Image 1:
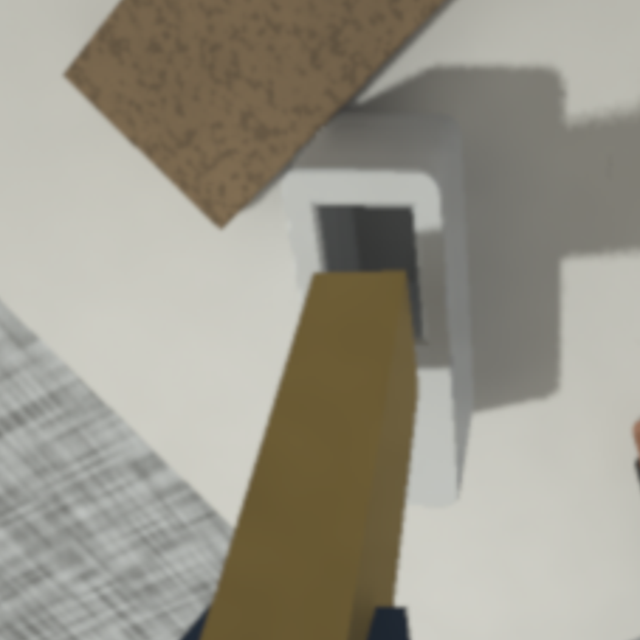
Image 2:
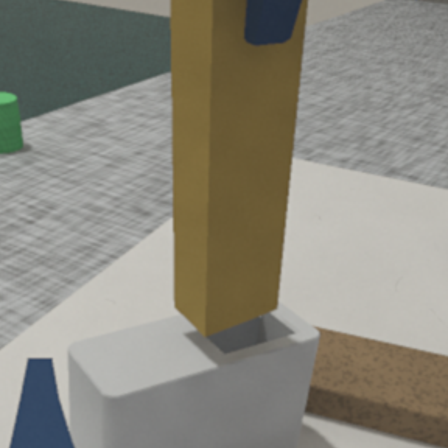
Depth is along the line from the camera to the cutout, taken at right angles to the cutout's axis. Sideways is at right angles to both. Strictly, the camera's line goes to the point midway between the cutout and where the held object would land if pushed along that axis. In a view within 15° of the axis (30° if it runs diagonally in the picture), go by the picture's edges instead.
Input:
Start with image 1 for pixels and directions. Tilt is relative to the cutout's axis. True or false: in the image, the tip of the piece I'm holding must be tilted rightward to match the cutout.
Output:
True

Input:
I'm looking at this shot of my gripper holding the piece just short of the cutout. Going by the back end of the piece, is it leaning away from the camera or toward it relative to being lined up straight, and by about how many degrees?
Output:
Away from the camera, 4°

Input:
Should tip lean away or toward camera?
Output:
away

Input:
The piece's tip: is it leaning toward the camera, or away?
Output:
toward

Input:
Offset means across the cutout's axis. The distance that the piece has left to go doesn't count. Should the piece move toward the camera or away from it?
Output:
toward

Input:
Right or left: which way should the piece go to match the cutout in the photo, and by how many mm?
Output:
Left, 3.7 mm

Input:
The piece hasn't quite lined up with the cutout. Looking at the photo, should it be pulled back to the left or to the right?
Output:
It should be pulled back to the left.
